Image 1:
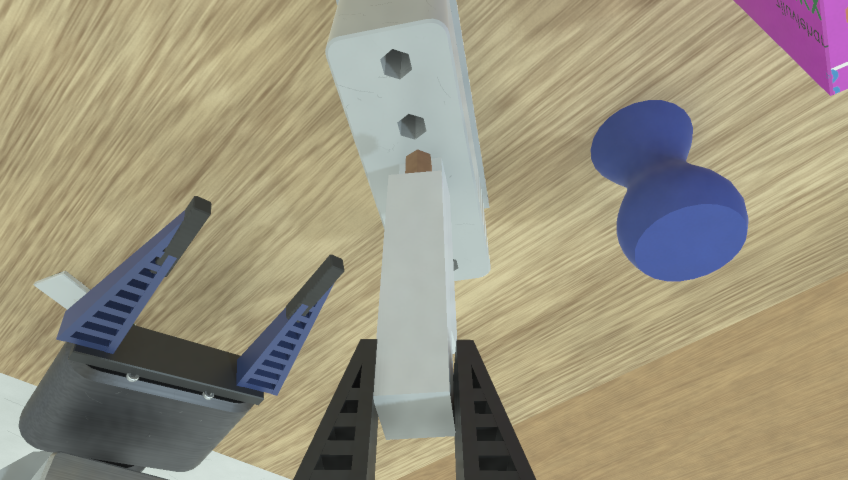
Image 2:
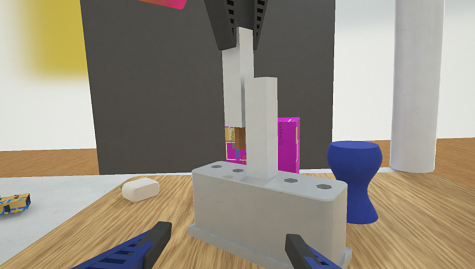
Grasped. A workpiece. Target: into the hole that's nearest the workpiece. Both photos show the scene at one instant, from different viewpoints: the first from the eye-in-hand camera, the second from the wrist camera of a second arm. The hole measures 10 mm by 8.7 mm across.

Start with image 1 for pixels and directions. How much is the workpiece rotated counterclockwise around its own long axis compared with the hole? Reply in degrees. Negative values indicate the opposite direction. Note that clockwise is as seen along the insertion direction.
-5
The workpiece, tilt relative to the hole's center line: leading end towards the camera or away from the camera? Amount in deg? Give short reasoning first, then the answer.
If it were straight, the workpiece would be seen about 36° from end-on
It's seen about 36° from end-on
Its rear end leans 36 - 36 = 0°
Final answer: 0°
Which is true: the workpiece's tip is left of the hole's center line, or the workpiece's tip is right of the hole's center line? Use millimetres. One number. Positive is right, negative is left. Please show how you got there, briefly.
Leading end at (418, 160), hole at (411, 126)
Gap along the axis ≈ 16.9 mm
Pushed straight in, it lands at (419, 129)
Its miss has a component of 7.4 px right
Scale that way ≈ 3.08 px/mm
Offset = 7.4 / 3.08 = 2.4 mm
Final answer: 2.4
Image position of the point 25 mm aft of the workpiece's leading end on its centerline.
(418, 214)
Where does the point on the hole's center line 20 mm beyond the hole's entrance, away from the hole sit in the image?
(410, 163)
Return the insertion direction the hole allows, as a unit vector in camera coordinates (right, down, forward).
[-0.01, -0.69, 0.72]
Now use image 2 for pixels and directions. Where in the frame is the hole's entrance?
(237, 170)
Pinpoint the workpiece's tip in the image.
(240, 148)
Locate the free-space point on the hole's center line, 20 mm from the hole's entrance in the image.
(237, 144)
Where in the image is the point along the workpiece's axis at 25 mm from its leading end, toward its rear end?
(239, 115)
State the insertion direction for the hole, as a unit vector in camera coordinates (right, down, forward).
[0.03, 0.99, 0.15]
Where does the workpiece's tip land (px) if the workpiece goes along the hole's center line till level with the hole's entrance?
(241, 170)
